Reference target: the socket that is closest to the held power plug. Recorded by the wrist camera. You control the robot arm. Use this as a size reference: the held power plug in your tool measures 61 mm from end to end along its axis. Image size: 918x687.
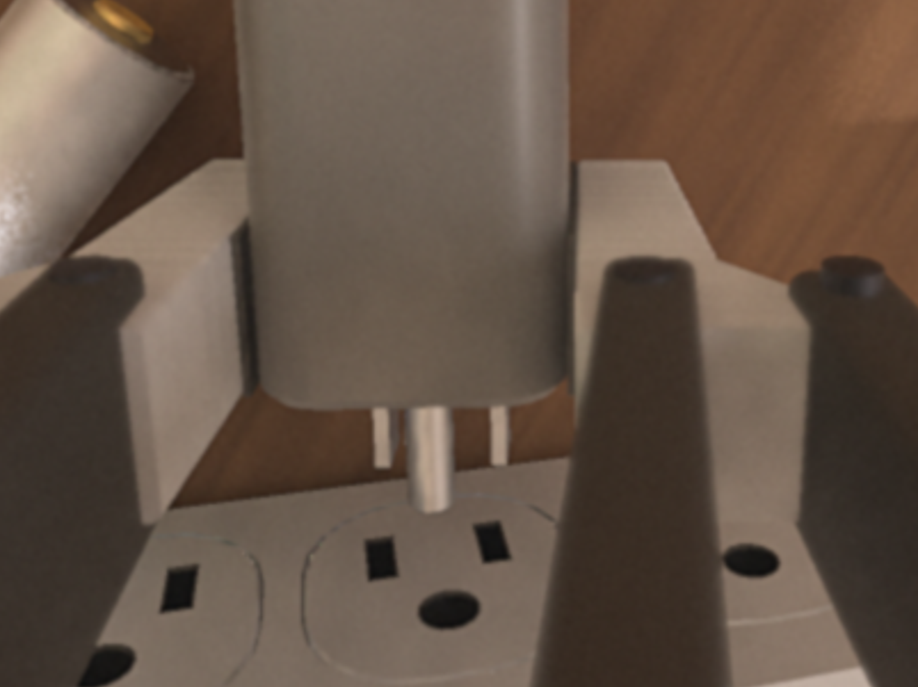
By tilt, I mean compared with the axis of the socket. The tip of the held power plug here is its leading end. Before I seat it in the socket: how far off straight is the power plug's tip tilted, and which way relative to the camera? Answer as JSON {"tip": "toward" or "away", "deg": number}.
{"tip": "toward", "deg": 3}
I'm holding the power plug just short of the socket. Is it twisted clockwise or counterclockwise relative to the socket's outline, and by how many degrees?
Clockwise, 14 degrees.
